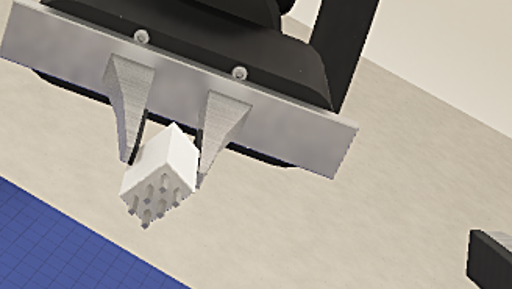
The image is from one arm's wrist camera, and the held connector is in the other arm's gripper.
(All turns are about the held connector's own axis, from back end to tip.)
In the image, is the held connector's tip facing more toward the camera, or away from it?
Toward
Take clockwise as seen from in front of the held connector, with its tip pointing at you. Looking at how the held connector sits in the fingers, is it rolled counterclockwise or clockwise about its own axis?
Clockwise
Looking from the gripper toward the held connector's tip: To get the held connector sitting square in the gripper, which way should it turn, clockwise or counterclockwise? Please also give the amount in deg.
Clockwise, 30°
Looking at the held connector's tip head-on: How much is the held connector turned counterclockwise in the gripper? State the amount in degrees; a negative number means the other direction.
-30
